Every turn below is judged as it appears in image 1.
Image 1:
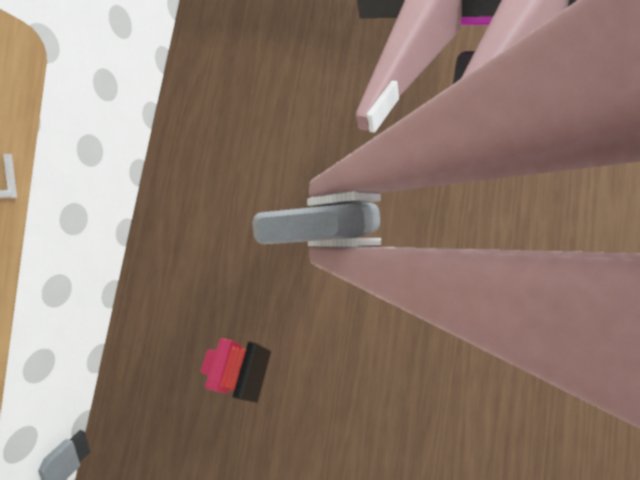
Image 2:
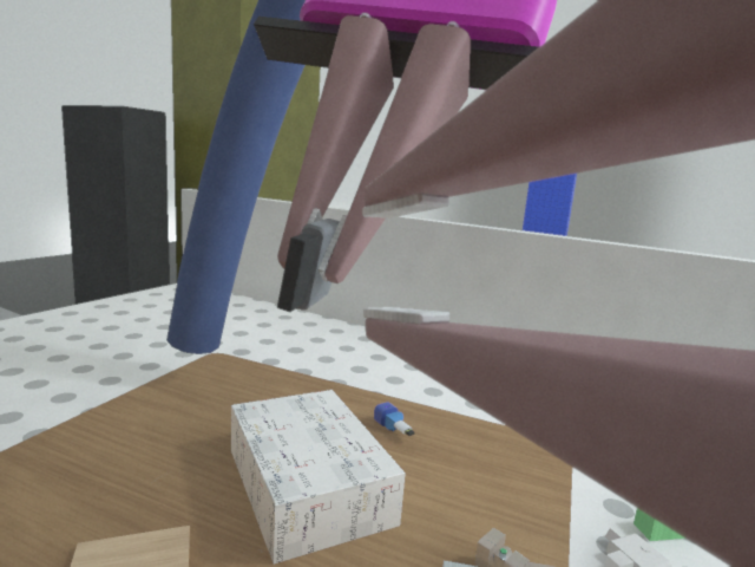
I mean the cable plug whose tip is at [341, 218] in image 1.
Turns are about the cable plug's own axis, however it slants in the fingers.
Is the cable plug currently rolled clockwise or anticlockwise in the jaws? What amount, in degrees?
4° anticlockwise

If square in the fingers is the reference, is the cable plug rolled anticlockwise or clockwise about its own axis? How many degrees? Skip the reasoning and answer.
4° anticlockwise
